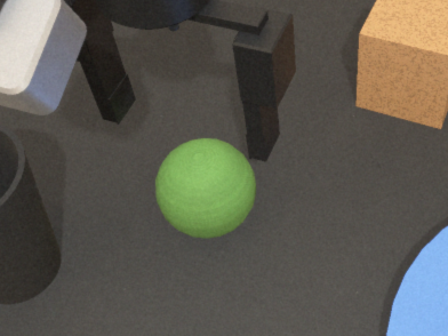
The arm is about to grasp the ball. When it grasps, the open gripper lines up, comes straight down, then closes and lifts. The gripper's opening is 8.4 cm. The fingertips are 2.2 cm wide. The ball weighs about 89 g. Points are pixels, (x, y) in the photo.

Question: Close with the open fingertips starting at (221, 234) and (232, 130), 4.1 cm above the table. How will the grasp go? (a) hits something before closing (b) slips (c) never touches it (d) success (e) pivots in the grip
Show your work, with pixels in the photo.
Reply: Way in: clear.
The fingers overlap it by 2.5 cm from their tips.
Width at the pads: 6.1 cm
Once gripped, the pads press on it about 15° from head-on.
Weight: about 89 g
Center of mass: (206, 188), 1.5 cm horizontally from the middle of where it's gripped
The pads can hold that.
Answer: d
